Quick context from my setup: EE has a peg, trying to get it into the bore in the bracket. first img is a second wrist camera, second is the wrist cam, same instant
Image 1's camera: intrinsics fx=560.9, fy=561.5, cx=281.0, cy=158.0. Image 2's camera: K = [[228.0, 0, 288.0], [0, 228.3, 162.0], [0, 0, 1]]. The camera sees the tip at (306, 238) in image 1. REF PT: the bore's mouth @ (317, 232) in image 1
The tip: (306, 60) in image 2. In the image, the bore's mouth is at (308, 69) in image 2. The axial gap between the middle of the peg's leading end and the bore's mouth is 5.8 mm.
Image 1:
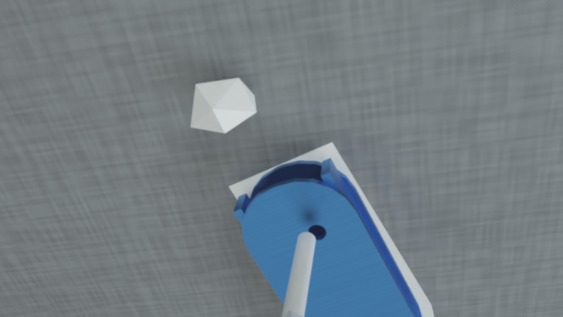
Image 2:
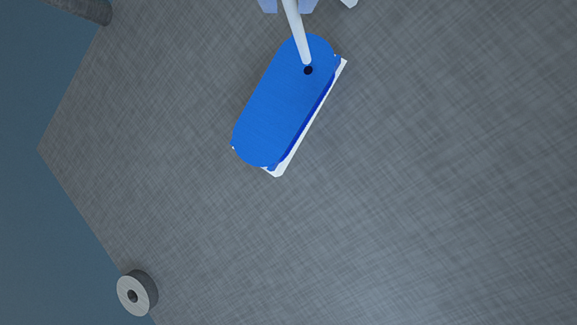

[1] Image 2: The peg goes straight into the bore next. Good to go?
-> No. Move the peg 1 mm left and 3 mm closer to the camera. Then push it straight in.
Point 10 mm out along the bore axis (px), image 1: (315, 251)
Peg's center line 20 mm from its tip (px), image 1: (299, 278)
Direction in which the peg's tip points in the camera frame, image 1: [0.14, -0.43, 0.89]
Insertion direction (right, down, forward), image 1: [0.11, -0.45, 0.88]
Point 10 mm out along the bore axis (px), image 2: (305, 63)
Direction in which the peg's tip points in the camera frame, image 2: [0.22, 0.04, 0.98]
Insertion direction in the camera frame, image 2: [0.23, 0.00, 0.97]
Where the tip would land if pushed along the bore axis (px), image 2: (308, 64)
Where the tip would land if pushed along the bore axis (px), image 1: (308, 227)
